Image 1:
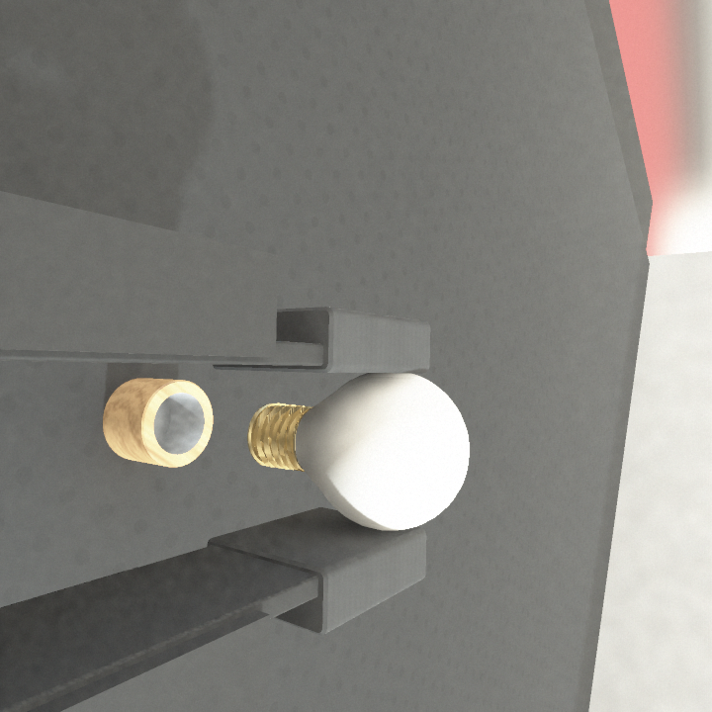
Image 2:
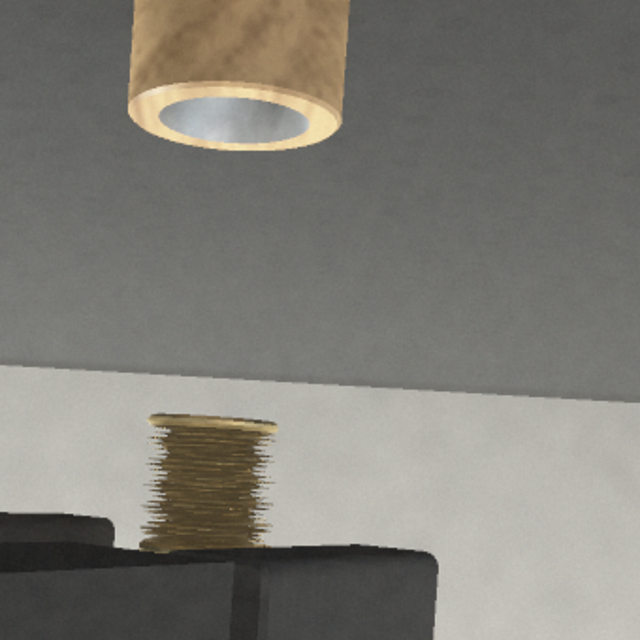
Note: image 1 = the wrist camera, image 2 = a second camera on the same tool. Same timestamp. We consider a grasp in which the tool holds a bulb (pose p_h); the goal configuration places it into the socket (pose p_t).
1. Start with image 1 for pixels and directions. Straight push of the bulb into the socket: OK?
Yes. It's lined up and straight, so slide it straight in.

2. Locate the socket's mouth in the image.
x=180, y=423

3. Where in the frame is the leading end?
x=268, y=434

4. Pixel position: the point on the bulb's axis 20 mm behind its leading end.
x=340, y=442

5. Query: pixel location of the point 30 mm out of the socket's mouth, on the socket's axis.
x=267, y=433

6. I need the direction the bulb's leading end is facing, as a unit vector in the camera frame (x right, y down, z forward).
[-0.81, -0.01, 0.58]

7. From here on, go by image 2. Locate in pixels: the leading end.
x=213, y=418

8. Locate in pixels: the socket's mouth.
x=233, y=121

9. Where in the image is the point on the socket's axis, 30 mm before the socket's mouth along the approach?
x=214, y=415

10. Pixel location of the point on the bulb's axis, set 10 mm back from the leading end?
x=206, y=515

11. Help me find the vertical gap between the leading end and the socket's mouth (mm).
30

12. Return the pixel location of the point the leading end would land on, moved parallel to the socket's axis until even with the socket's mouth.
x=233, y=122

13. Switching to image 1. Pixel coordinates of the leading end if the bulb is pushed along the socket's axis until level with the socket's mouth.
x=180, y=423
